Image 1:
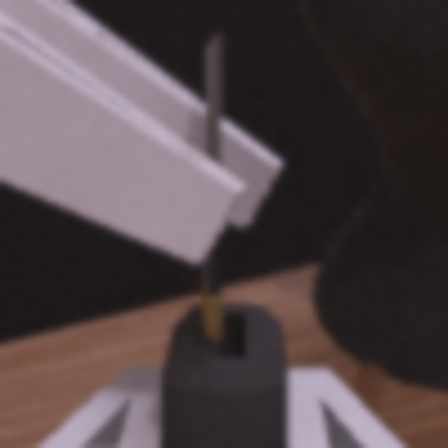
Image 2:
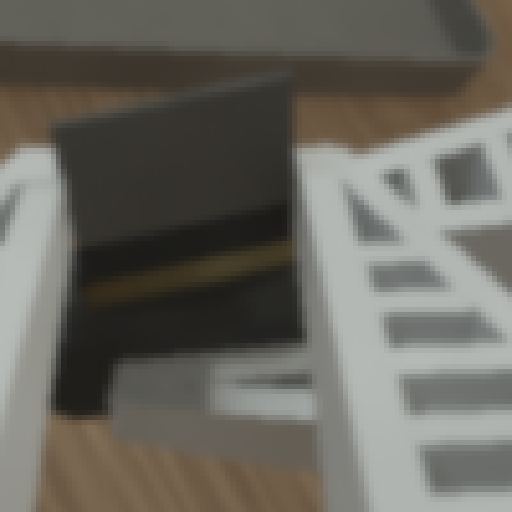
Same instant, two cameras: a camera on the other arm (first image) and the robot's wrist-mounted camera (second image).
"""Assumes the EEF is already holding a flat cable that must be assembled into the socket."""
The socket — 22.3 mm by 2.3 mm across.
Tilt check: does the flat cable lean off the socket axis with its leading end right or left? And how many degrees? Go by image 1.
0°
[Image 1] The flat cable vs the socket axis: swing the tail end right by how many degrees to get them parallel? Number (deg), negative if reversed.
0
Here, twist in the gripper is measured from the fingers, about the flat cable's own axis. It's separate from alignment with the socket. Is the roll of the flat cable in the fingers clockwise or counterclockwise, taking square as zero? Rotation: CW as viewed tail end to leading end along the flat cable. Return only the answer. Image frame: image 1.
Counterclockwise
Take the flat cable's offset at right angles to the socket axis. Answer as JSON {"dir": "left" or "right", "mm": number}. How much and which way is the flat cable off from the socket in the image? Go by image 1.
{"dir": "left", "mm": 2.1}
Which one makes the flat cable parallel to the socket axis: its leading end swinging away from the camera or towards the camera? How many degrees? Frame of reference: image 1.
Away, 4°
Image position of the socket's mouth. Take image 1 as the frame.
(231,331)
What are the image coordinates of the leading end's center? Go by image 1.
(210,323)
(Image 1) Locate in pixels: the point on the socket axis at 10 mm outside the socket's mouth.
(232,231)
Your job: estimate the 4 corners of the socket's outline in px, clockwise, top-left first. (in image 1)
(221,310), (243,310), (243,356), (217,356)
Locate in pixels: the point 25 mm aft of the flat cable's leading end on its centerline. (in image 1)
(214,70)
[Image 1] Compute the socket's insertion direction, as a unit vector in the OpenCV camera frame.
[-0.01, 1.00, 0.09]
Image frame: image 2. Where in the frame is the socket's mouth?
(190,268)
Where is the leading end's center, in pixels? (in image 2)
(192,280)
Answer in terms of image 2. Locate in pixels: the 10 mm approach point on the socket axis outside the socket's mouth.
(190,208)
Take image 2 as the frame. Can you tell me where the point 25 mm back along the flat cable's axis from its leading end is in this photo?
(173,120)
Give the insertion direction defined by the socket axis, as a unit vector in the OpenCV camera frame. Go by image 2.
[0.04, 0.75, 0.66]
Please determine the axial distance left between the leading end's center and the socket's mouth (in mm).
0.8 mm
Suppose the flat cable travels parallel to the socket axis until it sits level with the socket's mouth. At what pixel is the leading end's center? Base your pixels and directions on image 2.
(192,285)
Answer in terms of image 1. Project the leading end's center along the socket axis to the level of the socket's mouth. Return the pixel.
(210,330)
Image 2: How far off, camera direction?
2.1 mm too close to the camera.
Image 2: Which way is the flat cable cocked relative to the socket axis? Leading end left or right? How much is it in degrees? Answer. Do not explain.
Right, 4°
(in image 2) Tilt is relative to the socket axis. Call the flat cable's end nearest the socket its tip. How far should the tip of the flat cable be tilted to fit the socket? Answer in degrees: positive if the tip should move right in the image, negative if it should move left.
-4°
